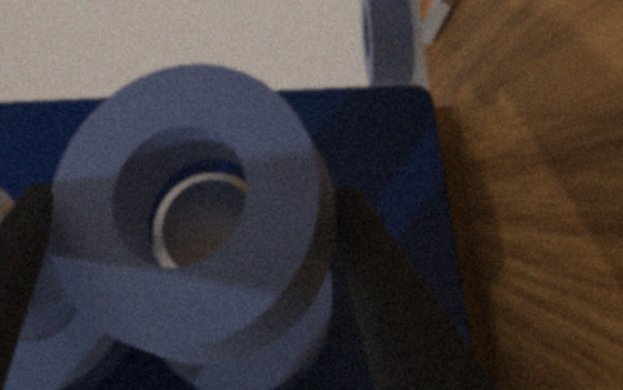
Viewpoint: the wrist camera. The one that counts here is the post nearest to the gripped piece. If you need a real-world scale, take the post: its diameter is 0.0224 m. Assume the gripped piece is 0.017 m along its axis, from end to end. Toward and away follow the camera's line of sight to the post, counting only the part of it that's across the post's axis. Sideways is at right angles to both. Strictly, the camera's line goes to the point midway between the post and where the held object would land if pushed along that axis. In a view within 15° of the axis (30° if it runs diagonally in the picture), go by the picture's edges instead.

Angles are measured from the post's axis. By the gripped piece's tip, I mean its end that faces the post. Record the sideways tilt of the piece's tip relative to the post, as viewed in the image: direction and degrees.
Right, 10.1°
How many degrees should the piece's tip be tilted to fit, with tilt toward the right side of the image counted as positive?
-10.1°
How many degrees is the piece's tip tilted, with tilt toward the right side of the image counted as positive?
10.1°
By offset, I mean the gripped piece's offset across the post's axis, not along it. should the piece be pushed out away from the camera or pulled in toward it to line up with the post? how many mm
pushed out away from the camera, 1 mm
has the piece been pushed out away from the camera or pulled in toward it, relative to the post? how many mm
pulled in toward the camera, 1 mm
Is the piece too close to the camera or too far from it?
Too close
